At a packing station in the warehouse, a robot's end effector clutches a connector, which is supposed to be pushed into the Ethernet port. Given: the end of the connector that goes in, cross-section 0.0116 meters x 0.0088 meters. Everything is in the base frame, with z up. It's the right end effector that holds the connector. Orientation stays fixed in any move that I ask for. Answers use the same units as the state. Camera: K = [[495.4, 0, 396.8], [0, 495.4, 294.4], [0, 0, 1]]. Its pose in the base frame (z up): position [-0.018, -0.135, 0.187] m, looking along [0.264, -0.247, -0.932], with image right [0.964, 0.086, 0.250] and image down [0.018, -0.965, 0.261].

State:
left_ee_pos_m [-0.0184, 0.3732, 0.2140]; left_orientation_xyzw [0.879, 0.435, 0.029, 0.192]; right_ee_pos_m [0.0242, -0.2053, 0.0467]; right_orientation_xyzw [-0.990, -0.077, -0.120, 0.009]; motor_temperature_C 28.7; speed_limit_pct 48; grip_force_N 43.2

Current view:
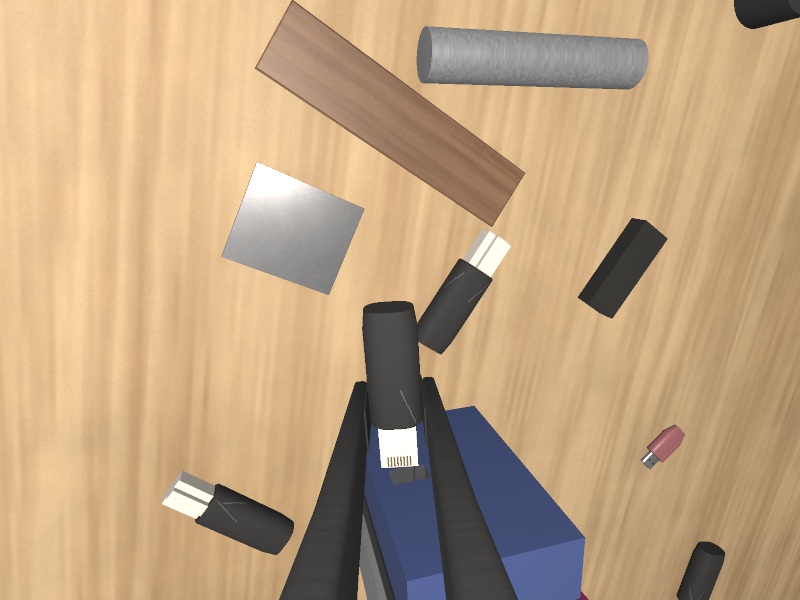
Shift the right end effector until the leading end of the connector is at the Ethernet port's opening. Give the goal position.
[0.0273, -0.2090, 0.0488]
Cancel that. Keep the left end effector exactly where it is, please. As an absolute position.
[-0.0184, 0.3732, 0.2140]
